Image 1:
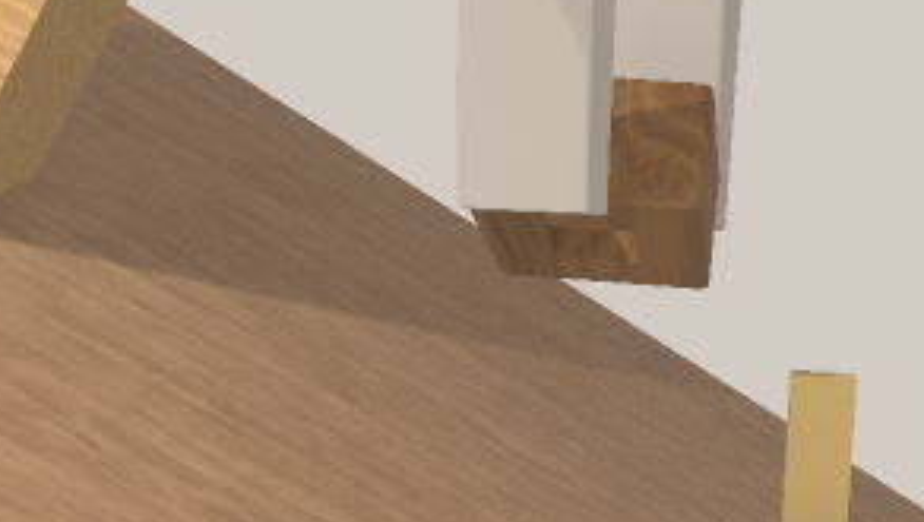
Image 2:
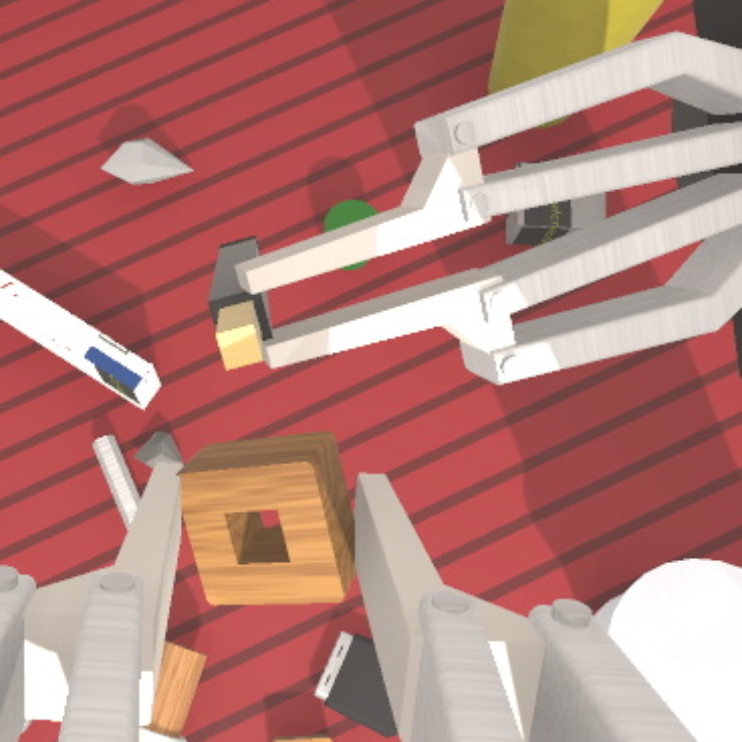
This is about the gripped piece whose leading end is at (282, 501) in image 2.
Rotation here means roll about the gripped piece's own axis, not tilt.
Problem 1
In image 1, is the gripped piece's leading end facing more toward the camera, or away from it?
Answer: toward

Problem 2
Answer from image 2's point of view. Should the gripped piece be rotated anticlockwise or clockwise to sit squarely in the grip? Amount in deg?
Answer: clockwise, 18°

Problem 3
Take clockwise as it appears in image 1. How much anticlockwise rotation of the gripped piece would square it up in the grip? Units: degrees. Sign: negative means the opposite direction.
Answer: 18
